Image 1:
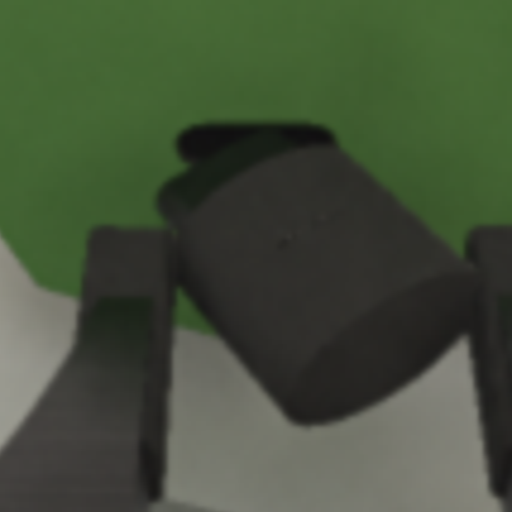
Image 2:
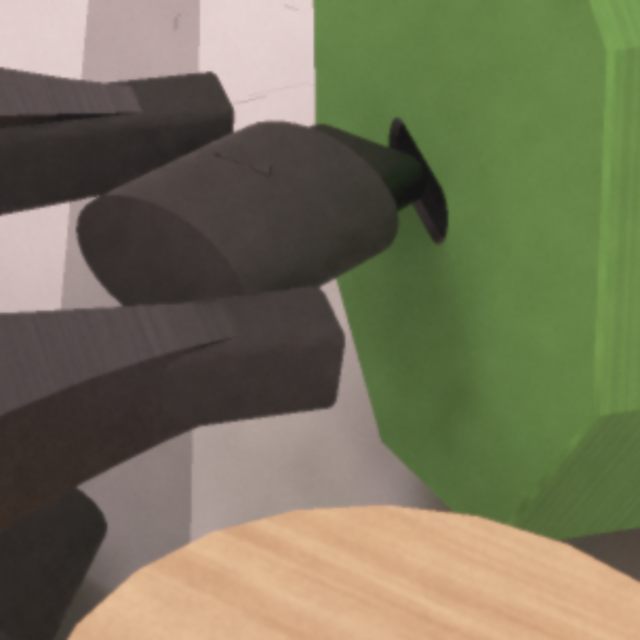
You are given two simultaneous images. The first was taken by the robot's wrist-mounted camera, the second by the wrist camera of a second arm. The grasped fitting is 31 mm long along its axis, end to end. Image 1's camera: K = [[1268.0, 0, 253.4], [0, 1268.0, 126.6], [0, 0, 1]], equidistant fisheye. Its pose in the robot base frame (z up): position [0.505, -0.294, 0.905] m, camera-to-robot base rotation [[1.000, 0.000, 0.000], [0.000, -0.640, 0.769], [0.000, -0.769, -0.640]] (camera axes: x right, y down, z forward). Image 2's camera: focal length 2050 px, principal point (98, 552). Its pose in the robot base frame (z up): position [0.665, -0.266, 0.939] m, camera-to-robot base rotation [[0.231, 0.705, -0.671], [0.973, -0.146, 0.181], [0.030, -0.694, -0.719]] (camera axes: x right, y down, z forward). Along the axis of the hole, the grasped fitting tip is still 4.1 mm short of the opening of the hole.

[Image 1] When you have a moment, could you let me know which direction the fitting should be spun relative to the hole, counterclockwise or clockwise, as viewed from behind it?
Clockwise
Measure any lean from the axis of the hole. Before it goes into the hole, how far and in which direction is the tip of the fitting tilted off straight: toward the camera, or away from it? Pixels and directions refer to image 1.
5.2° away from the camera
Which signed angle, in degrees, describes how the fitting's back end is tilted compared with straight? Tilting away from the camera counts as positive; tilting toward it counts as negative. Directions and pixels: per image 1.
-5.2°
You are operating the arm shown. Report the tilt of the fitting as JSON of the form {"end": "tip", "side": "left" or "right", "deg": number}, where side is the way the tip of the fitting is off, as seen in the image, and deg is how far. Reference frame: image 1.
{"end": "tip", "side": "left", "deg": 30.7}
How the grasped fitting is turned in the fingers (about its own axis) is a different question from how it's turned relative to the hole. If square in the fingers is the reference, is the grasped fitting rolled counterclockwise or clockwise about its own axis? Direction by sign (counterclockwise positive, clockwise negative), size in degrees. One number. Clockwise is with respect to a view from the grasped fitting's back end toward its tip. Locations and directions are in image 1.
11.3
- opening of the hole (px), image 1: (256, 146)
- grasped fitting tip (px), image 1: (219, 170)
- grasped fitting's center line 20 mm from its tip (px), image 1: (323, 280)
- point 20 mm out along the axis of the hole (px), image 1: (257, 282)
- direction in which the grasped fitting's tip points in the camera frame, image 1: [-0.51, -0.50, 0.70]
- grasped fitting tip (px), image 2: (367, 160)
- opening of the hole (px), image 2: (417, 180)
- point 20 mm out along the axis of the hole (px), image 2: (228, 202)
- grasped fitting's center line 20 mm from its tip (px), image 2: (235, 228)
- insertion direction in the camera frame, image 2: [0.97, -0.15, 0.18]
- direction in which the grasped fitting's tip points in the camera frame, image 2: [0.71, -0.44, 0.55]
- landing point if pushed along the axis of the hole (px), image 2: (404, 156)
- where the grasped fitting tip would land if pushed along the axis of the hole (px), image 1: (219, 145)
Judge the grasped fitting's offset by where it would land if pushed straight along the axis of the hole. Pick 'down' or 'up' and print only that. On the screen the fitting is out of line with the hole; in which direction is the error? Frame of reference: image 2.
up
